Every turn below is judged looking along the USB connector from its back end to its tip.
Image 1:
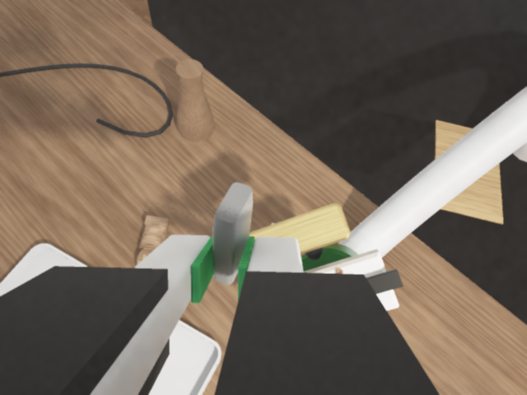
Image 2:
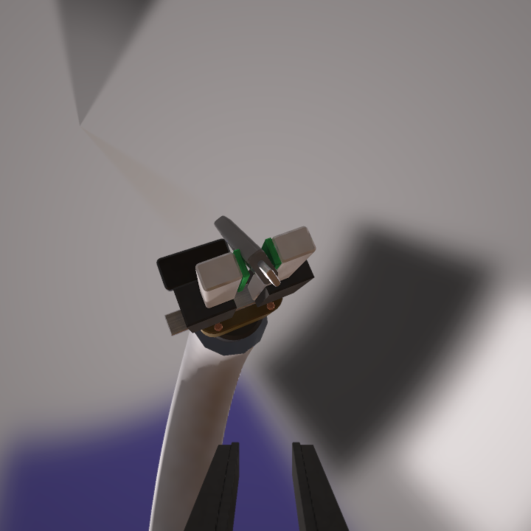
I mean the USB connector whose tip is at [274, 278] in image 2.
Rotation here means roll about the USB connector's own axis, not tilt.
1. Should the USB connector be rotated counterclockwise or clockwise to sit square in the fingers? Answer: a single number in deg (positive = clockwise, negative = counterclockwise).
-19

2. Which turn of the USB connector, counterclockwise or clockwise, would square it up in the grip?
counterclockwise

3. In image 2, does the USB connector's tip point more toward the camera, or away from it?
toward
